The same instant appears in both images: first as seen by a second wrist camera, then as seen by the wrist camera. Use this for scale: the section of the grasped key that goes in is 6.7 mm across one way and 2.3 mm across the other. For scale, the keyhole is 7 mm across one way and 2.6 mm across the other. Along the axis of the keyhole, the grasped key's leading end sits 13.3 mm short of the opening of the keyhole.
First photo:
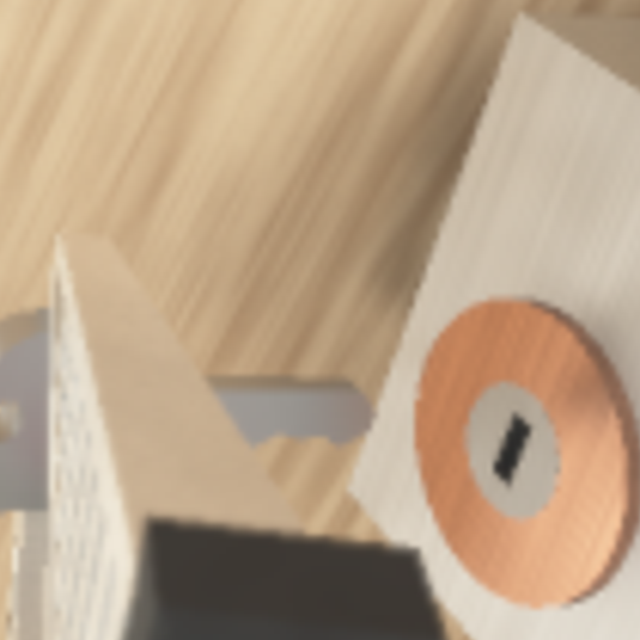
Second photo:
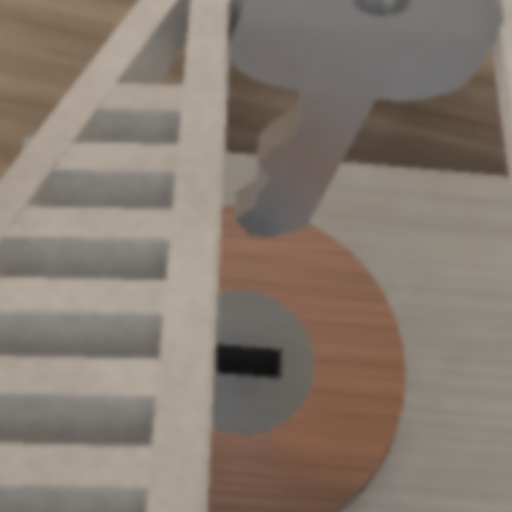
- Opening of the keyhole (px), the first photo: [511, 450]
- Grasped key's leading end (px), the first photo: [365, 415]
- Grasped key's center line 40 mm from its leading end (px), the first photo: [20, 411]
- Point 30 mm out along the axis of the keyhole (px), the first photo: [252, 469]
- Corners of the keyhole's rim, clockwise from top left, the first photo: [515, 411], [532, 428], [508, 488], [491, 471]
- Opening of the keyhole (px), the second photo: [241, 360]
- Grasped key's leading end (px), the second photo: [260, 223]
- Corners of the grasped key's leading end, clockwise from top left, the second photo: [249, 208], [272, 211], [271, 237], [248, 235]
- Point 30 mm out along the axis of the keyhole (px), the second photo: [272, 196]
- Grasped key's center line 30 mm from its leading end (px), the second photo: [340, 62]
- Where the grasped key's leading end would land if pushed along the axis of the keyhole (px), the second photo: [247, 293]
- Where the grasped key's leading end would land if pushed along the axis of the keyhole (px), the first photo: [474, 408]

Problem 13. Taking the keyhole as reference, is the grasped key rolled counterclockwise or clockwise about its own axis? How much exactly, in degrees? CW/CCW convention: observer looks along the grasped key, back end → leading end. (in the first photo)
Counterclockwise, 1°

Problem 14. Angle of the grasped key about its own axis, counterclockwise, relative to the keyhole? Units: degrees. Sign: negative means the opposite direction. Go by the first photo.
1

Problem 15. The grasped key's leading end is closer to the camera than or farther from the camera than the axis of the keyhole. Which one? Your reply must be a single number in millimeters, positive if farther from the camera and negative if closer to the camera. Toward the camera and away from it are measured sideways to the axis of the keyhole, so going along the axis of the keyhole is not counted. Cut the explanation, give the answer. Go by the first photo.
4.6

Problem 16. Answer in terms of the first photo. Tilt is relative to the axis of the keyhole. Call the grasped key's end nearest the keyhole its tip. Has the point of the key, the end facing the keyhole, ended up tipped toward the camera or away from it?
Away from it

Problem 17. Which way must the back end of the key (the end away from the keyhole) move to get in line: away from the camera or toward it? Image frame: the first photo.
Away from the camera

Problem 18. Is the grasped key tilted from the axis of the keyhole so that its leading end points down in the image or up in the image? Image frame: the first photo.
Down

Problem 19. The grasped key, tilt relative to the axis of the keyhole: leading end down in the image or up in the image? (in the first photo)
Down

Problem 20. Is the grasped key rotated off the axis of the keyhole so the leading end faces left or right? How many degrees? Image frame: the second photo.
Left, 7°

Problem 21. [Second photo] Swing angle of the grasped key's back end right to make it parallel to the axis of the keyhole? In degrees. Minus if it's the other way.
-7
